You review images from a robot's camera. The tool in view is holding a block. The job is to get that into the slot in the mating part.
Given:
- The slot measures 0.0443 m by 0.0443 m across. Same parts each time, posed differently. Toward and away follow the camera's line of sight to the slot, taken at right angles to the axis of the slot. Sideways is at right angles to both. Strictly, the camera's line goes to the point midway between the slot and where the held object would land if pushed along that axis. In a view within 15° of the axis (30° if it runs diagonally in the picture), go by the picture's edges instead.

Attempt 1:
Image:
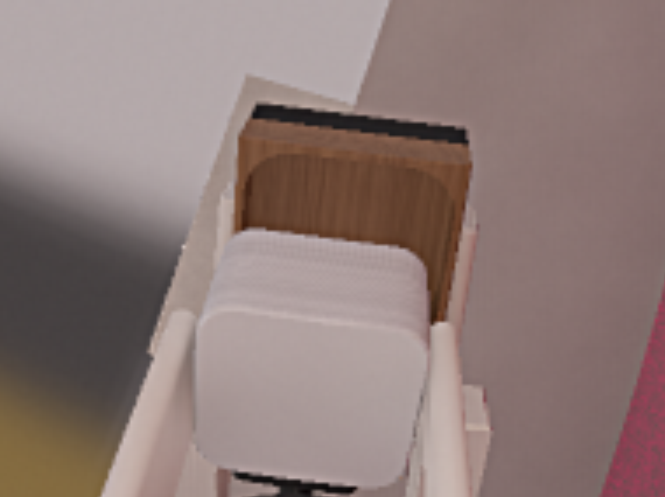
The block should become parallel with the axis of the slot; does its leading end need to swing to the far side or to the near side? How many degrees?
3° to the far side
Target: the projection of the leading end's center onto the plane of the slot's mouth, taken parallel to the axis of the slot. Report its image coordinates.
(332, 249)
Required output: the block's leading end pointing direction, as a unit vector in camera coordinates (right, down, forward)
[0.03, -0.31, 0.95]

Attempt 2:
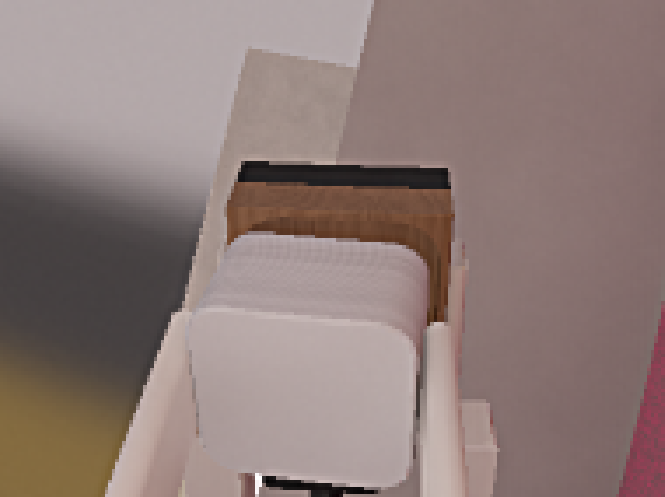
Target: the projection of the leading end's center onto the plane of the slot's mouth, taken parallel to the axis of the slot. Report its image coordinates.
(337, 241)
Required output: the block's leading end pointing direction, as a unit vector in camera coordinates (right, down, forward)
[0.14, -0.31, 0.94]

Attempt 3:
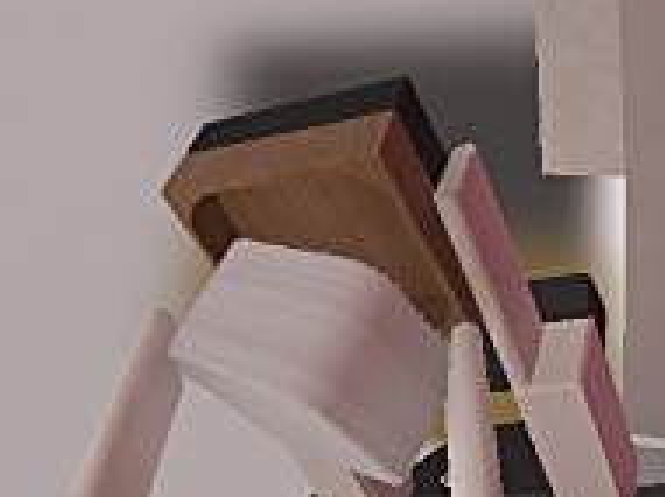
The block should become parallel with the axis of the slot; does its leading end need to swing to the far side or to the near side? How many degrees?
19° to the far side
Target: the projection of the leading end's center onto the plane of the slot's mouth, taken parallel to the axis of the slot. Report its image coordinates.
(365, 257)
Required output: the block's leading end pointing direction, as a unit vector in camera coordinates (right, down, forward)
[0.45, -0.71, 0.55]

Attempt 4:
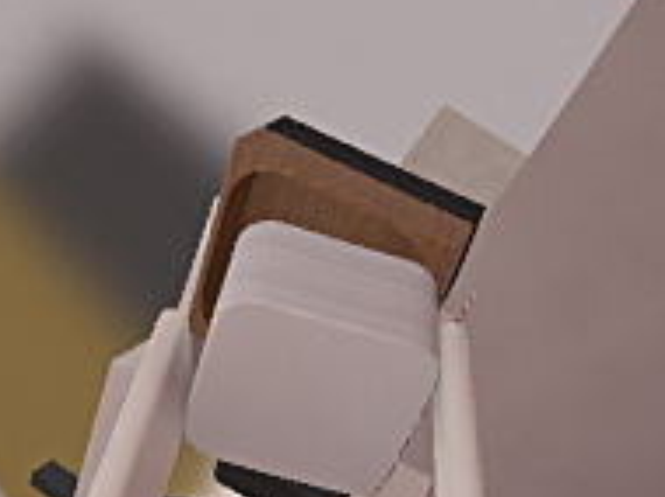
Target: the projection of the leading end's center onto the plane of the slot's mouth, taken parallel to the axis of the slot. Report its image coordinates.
(343, 293)
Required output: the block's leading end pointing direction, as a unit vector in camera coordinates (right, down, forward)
[0.03, -0.31, 0.95]

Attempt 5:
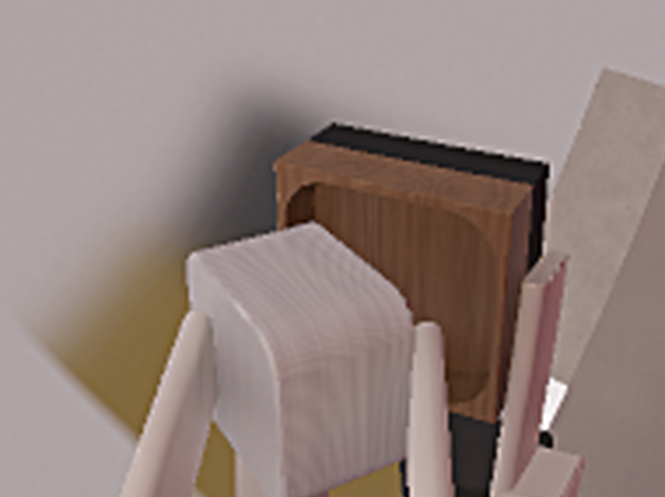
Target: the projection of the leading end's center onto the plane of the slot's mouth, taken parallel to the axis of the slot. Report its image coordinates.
(395, 297)
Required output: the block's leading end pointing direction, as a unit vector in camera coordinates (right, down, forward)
[0.85, -0.14, 0.50]

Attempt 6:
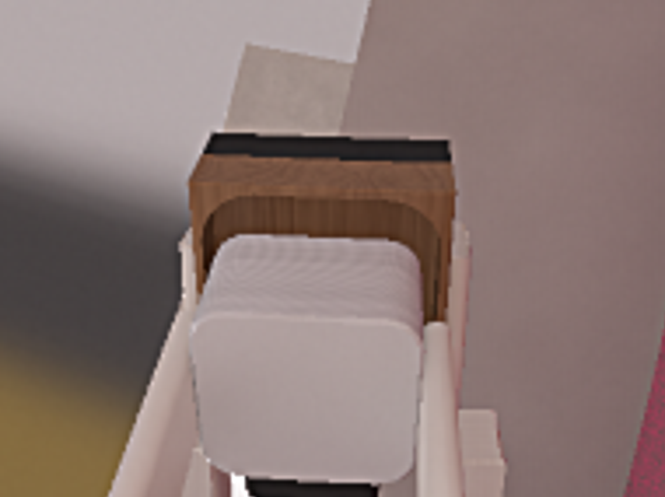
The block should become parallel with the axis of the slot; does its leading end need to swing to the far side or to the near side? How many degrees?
0°
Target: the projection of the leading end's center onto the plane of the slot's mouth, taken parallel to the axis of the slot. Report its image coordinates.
(320, 299)
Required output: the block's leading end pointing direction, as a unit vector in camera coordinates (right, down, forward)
[0.03, -0.31, 0.95]

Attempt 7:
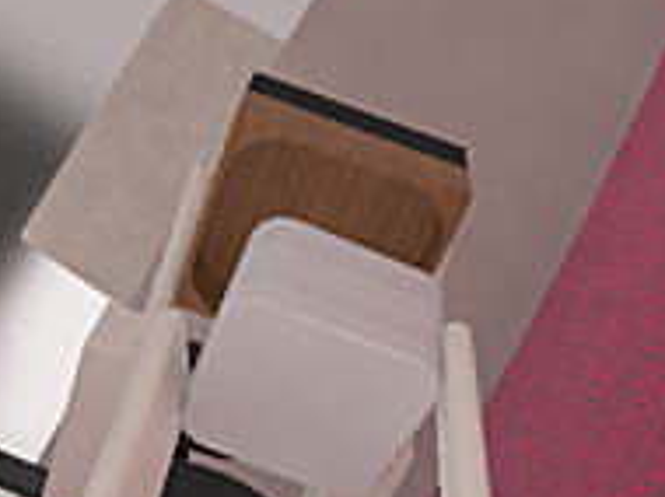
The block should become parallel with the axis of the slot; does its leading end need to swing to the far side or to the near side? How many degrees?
3° to the far side
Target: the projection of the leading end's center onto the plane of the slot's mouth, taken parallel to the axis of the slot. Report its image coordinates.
(330, 266)
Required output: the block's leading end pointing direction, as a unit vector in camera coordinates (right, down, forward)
[0.10, -0.34, 0.93]
